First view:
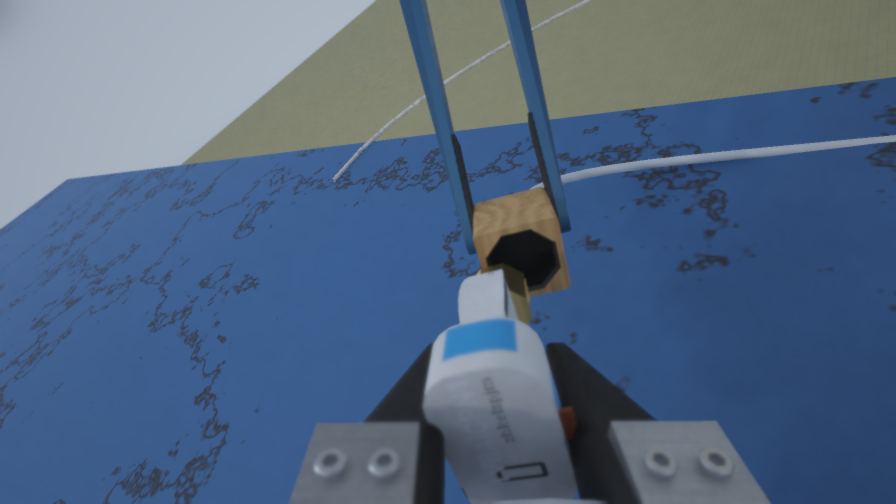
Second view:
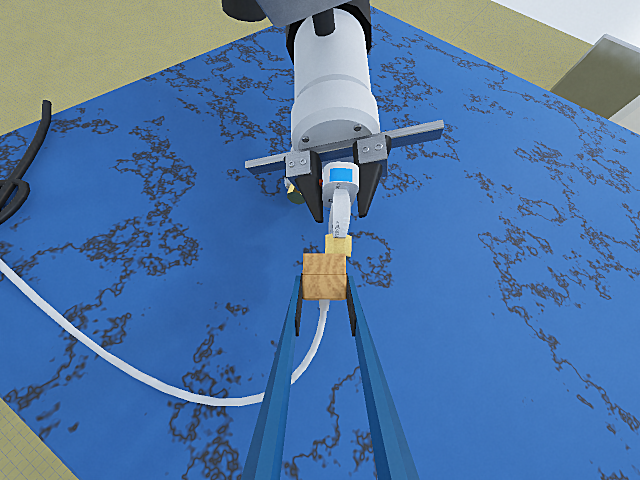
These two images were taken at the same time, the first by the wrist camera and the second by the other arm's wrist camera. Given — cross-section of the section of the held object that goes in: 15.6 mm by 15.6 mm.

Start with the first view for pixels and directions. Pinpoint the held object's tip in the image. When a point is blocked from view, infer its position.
[499, 287]
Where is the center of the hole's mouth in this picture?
[523, 263]
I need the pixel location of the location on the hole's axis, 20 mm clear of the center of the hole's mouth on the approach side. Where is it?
[531, 304]
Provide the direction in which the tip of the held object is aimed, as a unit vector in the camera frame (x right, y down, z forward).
[0.09, -0.48, 0.87]
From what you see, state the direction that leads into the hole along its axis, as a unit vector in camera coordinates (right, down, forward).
[0.05, -0.47, 0.88]
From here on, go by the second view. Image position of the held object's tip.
[337, 257]
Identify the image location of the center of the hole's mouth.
[324, 257]
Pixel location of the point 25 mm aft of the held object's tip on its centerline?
[338, 218]
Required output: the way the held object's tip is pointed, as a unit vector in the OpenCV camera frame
[-0.04, 0.96, -0.26]
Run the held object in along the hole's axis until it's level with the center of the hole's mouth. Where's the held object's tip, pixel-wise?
[337, 259]
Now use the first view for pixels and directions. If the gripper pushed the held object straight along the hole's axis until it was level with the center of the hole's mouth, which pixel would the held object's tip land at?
[498, 285]
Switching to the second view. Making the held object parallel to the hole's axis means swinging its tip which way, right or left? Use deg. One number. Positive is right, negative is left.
2.3
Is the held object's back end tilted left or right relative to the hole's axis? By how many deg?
Right, 2.3°
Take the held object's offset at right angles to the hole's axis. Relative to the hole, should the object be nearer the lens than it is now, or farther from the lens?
Nearer
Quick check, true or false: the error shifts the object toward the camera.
False
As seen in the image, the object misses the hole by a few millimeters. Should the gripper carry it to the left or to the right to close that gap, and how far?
To the left, 8.0 mm
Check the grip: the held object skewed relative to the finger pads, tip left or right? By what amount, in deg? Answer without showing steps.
Left, 4.4°
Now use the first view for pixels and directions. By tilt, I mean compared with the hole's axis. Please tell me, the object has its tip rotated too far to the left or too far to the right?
Too far to the right.
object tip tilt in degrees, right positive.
2.3
